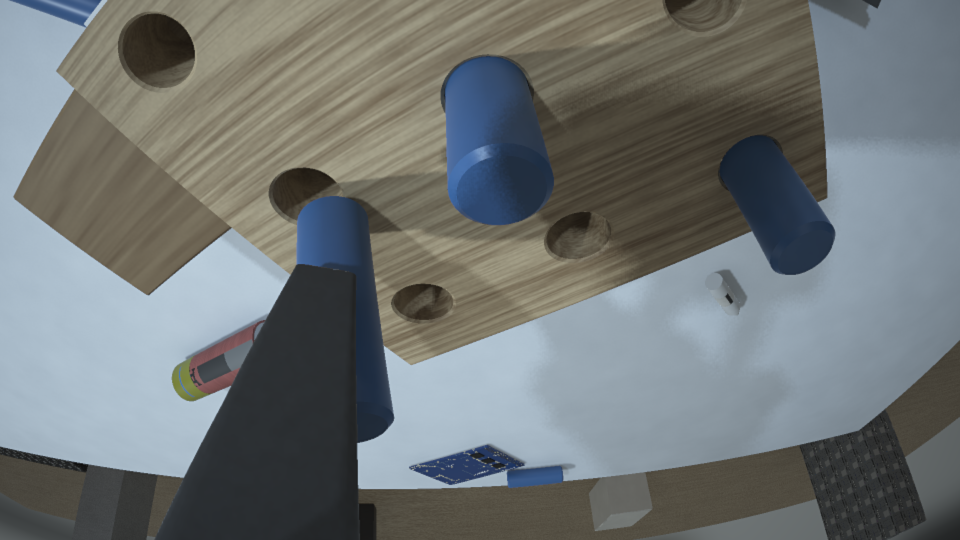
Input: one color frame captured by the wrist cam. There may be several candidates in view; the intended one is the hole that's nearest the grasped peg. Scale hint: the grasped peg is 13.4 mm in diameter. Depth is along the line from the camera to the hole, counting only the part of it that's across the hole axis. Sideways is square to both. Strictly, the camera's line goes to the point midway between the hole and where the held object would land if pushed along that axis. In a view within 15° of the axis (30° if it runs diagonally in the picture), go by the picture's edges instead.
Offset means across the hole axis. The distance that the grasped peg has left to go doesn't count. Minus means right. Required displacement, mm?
6 mm
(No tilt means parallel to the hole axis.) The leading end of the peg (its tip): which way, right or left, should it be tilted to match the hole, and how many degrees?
Right, 9°
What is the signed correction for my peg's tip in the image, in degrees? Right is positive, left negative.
9°
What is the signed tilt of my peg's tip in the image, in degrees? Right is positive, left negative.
-9°
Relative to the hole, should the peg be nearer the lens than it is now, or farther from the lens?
Nearer
